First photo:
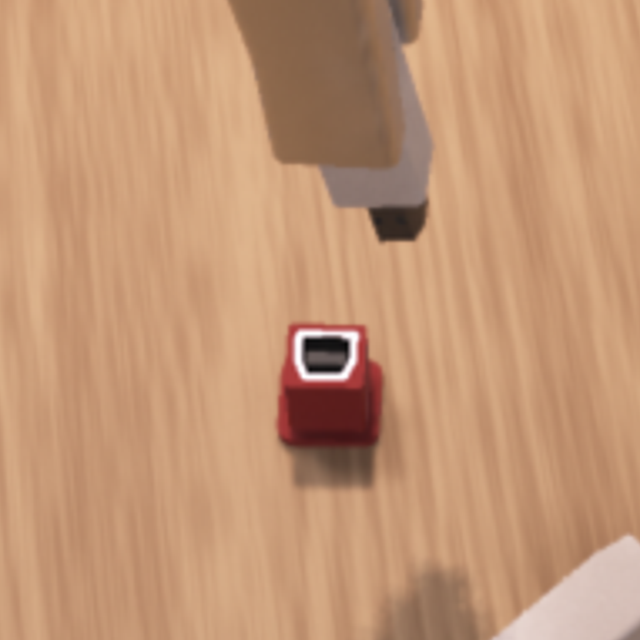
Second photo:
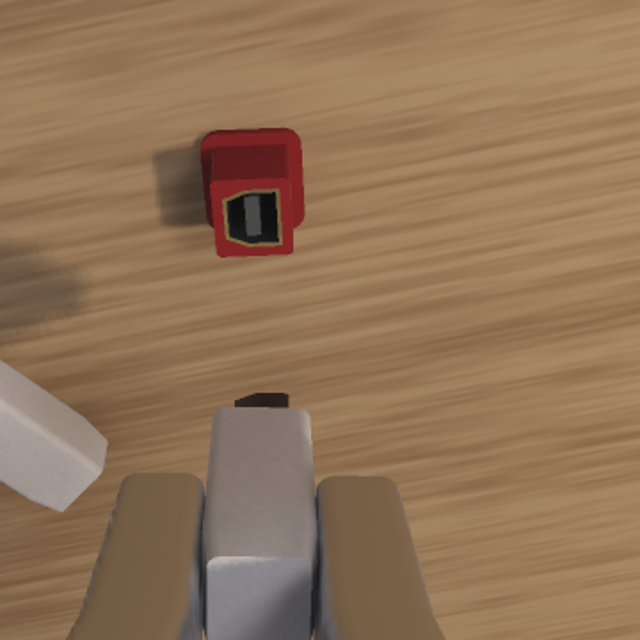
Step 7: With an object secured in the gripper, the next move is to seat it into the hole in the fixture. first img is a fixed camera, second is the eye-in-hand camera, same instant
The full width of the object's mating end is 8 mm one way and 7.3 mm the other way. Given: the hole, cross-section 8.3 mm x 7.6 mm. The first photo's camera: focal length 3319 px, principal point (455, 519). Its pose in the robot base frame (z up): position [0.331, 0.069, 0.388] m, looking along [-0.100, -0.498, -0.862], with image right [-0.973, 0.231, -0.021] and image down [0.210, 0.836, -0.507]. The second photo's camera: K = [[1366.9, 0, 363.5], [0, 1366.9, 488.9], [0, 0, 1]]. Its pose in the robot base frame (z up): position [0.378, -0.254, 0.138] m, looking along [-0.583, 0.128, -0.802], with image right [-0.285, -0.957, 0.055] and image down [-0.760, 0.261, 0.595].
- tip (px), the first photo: (400, 222)
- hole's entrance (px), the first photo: (325, 355)
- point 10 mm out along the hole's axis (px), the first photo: (322, 320)
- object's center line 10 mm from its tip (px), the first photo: (386, 183)
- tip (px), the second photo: (261, 419)
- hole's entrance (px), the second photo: (252, 218)
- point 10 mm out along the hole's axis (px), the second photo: (251, 248)
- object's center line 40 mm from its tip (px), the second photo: (259, 563)
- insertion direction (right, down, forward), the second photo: [-0.06, -0.59, 0.80]
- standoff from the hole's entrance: 36 mm
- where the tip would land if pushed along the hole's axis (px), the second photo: (262, 294)
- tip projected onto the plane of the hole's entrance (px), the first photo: (408, 353)

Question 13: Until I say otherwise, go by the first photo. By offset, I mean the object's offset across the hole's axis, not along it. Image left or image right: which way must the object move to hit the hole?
Image left

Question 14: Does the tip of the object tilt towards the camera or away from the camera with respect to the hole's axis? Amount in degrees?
towards, 2°

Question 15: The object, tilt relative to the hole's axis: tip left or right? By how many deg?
right, 10°

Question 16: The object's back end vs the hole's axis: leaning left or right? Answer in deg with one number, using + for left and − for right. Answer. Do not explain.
10

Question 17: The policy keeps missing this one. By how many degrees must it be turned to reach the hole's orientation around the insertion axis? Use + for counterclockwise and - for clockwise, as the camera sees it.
4°

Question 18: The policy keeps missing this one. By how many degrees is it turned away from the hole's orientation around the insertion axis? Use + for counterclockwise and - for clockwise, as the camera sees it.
-4°
